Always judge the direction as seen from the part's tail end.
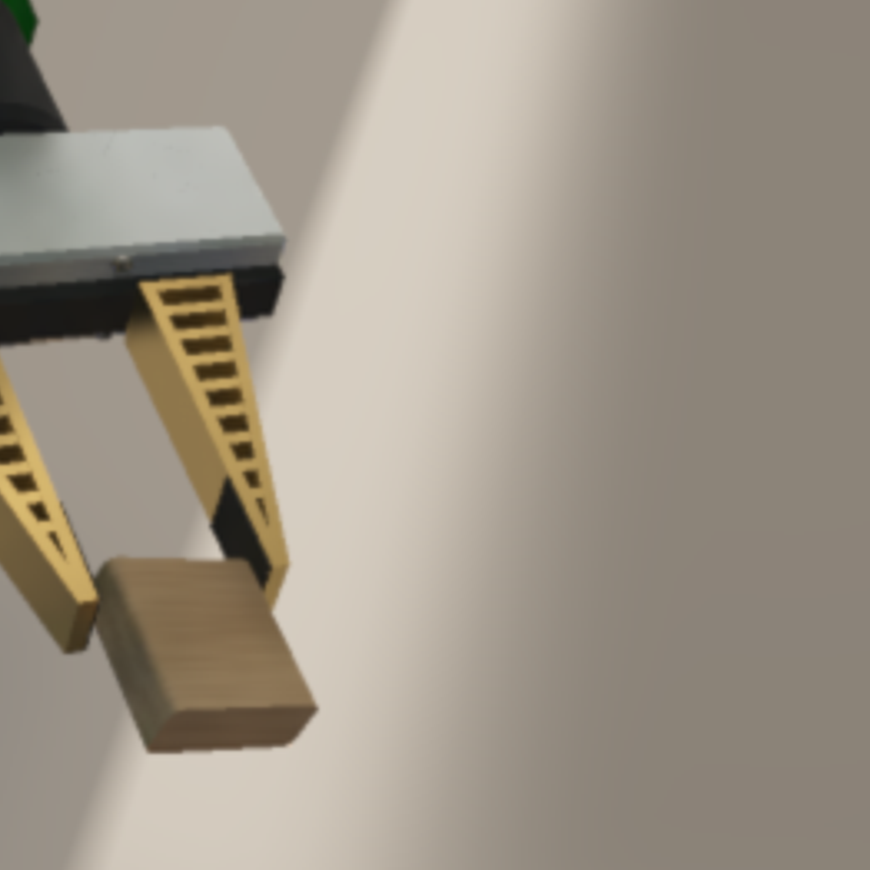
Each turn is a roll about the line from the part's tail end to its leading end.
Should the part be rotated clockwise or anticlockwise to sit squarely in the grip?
Clockwise
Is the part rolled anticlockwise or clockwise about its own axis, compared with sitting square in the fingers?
Anticlockwise
